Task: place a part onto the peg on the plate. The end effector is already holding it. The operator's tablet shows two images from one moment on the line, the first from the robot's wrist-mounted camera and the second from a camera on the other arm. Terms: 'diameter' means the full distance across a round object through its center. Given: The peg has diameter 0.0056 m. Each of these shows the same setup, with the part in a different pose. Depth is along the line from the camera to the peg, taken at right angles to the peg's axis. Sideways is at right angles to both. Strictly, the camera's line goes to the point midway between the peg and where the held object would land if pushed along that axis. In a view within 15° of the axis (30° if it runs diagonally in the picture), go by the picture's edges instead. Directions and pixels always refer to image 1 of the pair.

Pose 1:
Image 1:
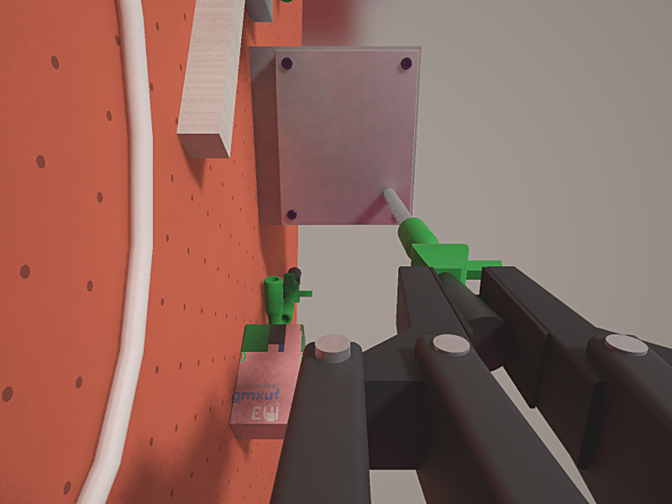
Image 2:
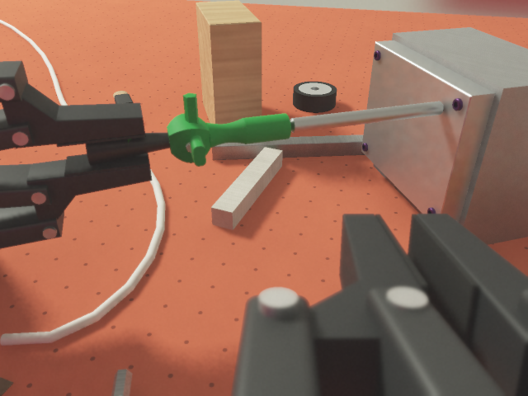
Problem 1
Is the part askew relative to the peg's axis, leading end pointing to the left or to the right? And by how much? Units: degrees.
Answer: 0°
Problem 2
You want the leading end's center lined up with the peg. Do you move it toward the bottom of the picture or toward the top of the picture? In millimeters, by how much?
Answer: 0.0 mm
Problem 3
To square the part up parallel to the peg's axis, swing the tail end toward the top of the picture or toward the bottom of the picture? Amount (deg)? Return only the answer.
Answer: 0°
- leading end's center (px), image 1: x=412, y=231
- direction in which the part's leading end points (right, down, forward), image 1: [0.00, -0.31, 0.95]
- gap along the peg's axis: 1.1 mm

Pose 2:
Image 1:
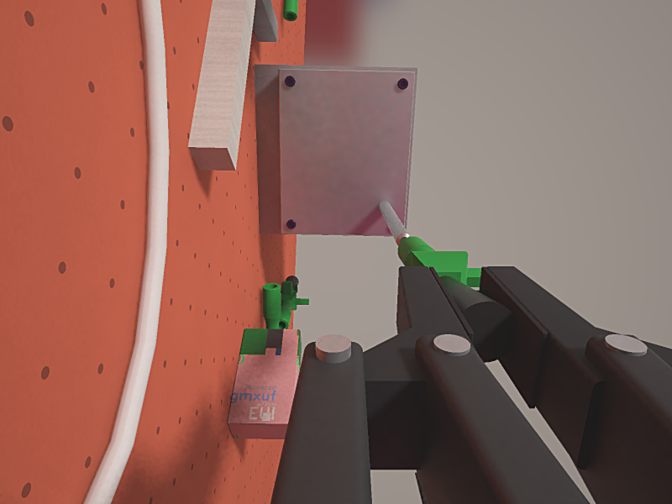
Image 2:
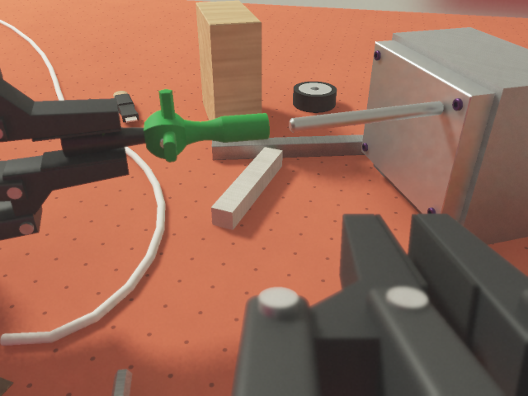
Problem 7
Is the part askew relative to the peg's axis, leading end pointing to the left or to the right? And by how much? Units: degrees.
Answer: left, 3°
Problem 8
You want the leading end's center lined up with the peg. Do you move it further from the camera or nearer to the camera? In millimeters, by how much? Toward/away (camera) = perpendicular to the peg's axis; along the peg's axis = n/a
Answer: nearer, 1.2 mm
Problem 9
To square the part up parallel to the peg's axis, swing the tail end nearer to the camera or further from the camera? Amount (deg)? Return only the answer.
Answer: further, 5°
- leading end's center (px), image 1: x=412, y=250
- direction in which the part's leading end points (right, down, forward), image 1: [0.00, -0.19, 0.98]
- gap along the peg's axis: 9.3 mm

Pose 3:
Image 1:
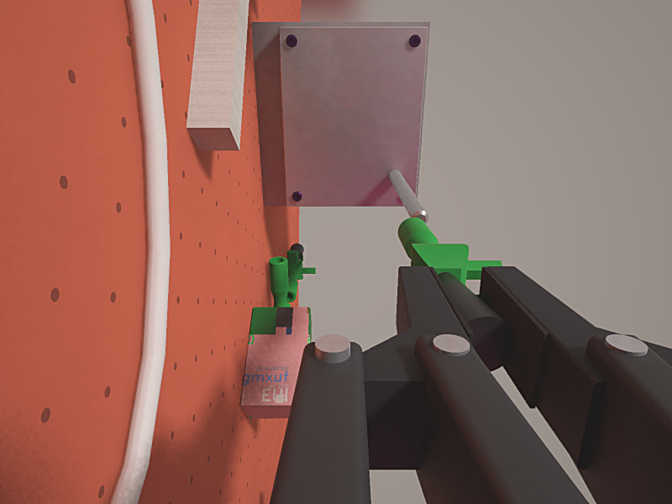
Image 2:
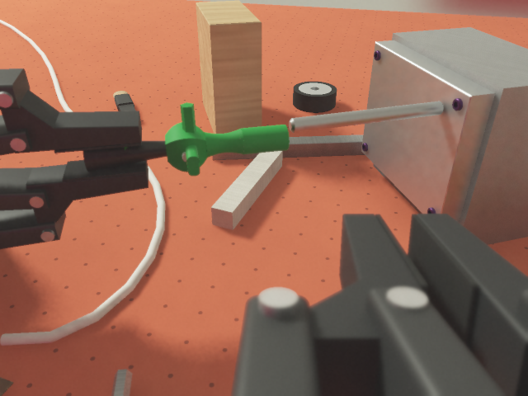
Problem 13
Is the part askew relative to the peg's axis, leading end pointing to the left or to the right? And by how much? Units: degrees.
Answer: left, 2°
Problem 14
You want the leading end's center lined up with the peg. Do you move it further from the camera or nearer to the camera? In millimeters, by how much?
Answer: nearer, 1.5 mm
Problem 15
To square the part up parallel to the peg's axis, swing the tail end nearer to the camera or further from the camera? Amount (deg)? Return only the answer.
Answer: further, 4°
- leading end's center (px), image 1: x=412, y=231
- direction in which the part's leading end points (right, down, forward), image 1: [0.00, -0.31, 0.95]
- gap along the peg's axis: 2.5 mm

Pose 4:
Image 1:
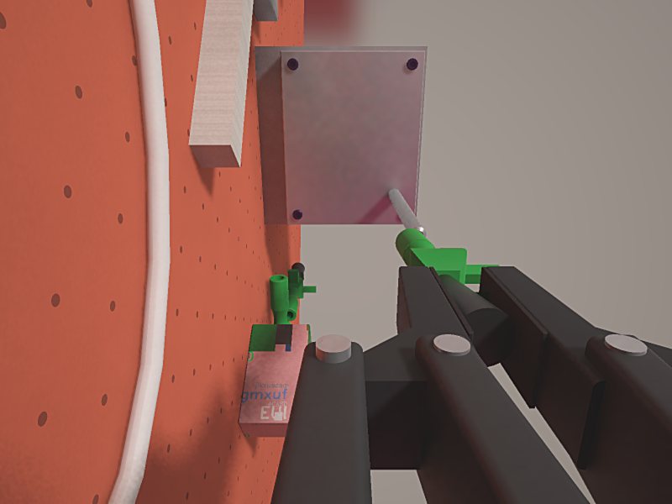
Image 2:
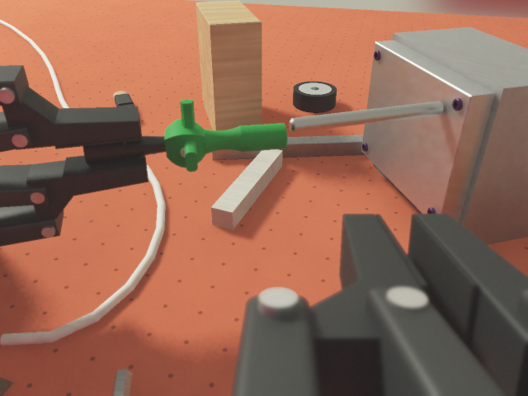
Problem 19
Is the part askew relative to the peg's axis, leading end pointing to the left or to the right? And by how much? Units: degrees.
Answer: left, 3°
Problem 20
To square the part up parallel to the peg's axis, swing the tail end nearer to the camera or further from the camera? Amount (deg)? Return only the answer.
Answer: further, 4°
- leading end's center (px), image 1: x=409, y=242
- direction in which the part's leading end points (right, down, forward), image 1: [-0.01, -0.24, 0.97]
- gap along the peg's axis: 2.6 mm
